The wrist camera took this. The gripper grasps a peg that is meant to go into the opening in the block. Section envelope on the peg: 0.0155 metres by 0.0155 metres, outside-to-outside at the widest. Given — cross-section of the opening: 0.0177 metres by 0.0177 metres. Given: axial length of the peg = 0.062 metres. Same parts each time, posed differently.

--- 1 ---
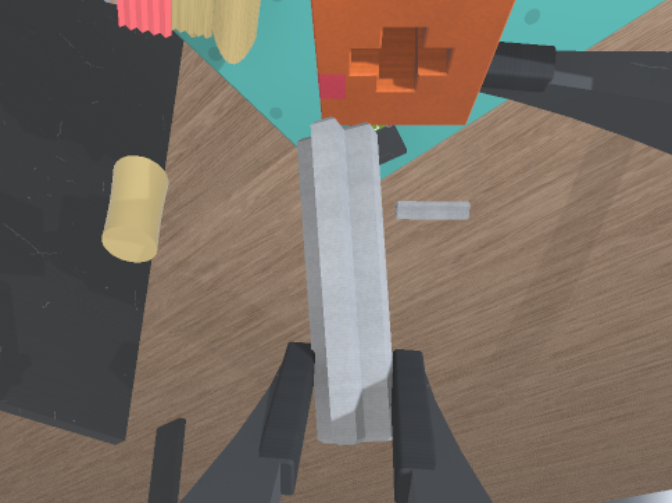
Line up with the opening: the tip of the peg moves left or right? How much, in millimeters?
right, 11.9 mm
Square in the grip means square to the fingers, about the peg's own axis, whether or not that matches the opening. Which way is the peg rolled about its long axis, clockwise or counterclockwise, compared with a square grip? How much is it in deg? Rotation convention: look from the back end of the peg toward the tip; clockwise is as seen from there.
counterclockwise, 18.9°
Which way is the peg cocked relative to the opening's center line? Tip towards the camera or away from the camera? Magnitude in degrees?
towards, 2.1°

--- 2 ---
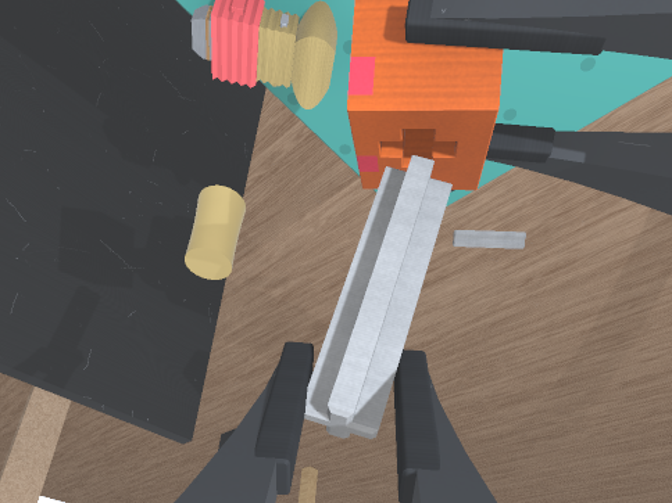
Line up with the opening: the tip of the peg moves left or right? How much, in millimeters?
left, 0.7 mm
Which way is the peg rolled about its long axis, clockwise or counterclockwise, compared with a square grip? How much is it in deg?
clockwise, 2.0°
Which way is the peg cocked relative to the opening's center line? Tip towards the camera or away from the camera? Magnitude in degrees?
away, 18.6°

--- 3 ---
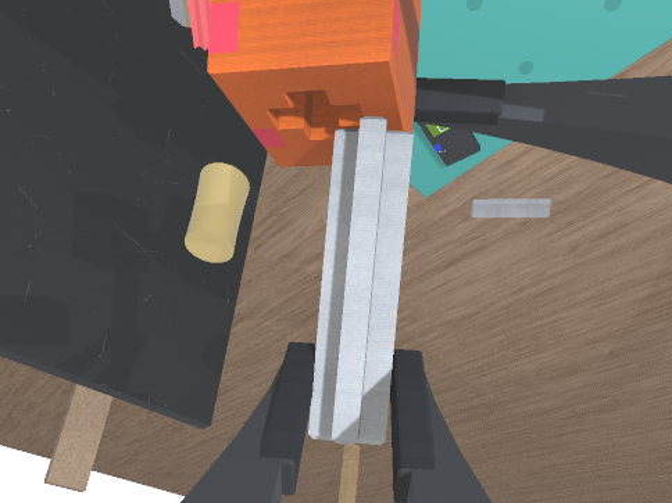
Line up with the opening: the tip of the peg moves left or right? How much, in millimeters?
left, 11.7 mm
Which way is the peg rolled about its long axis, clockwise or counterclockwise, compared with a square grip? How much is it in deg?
counterclockwise, 3.8°
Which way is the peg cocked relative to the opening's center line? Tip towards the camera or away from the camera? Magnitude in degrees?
towards, 0.4°

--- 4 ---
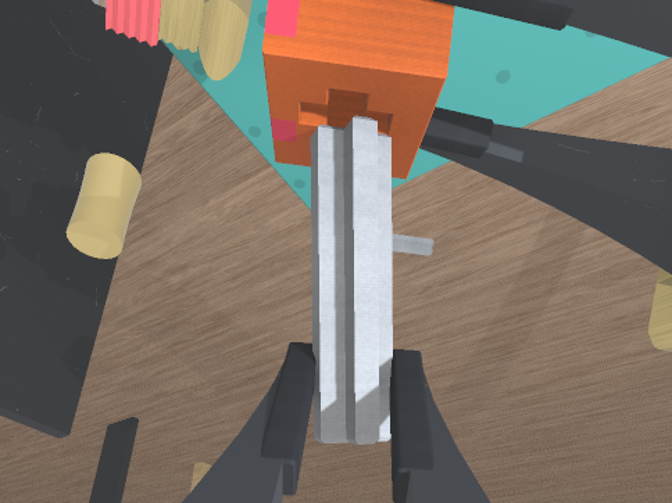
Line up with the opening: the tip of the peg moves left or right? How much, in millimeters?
left, 1.5 mm
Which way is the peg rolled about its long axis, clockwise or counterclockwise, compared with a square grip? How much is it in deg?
clockwise, 20.3°
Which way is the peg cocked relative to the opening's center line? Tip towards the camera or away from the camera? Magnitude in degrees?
towards, 3.6°

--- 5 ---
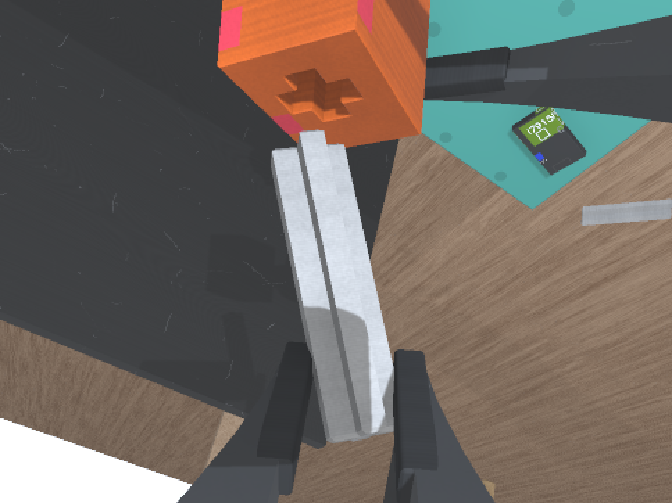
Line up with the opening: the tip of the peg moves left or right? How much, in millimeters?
right, 1.9 mm
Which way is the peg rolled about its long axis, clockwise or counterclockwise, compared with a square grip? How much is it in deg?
clockwise, 10.8°
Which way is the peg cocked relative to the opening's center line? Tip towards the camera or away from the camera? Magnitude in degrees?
away, 6.6°

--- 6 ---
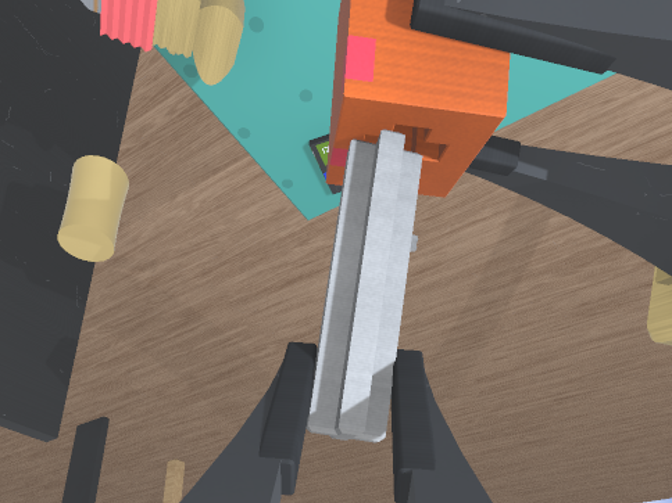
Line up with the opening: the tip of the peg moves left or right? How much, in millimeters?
right, 3.9 mm
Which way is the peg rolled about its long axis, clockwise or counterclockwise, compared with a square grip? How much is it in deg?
clockwise, 9.4°
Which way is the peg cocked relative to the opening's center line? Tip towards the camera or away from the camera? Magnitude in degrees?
away, 6.3°

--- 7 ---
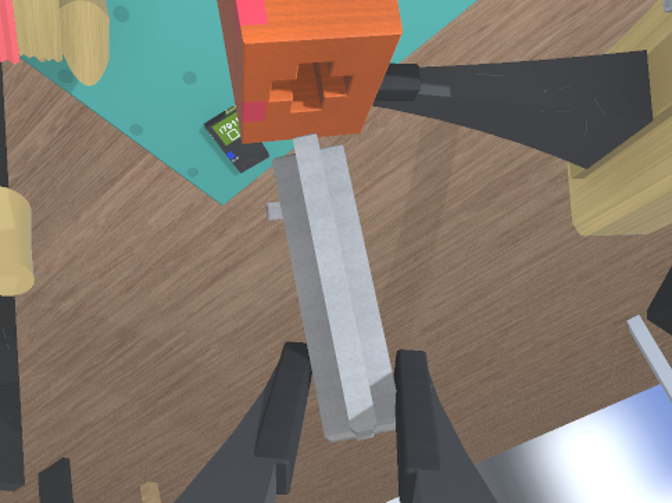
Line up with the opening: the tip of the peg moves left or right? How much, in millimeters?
right, 3.2 mm
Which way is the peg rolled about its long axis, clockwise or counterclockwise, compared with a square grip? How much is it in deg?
counterclockwise, 2.3°
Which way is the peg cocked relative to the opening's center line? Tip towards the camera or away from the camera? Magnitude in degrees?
away, 9.9°
